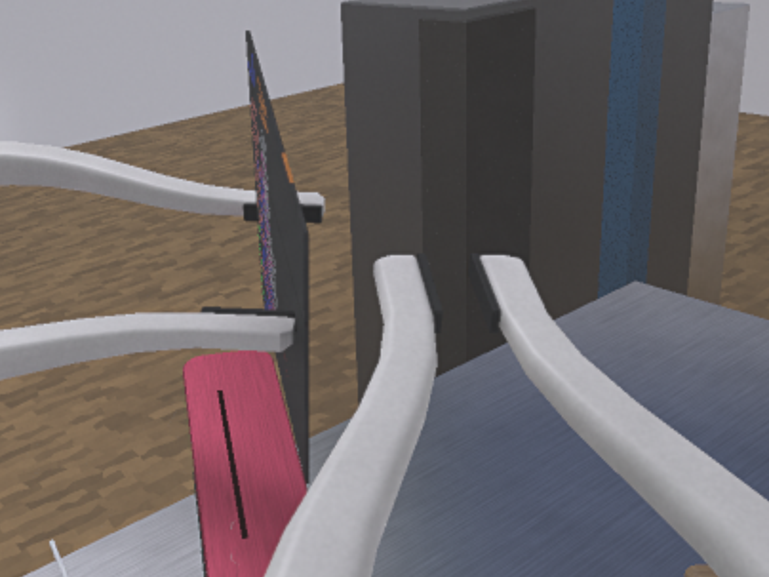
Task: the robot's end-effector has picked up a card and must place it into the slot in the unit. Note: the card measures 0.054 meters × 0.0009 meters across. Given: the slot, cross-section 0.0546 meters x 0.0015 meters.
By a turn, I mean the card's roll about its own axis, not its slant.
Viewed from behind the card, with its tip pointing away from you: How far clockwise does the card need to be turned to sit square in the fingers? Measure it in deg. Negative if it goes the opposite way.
19.6
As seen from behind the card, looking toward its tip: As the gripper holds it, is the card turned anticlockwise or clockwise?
Anticlockwise
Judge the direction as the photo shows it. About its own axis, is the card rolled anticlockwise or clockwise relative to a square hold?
Anticlockwise
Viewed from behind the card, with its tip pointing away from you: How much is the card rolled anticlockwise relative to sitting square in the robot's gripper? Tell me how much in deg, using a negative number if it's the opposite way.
19.6
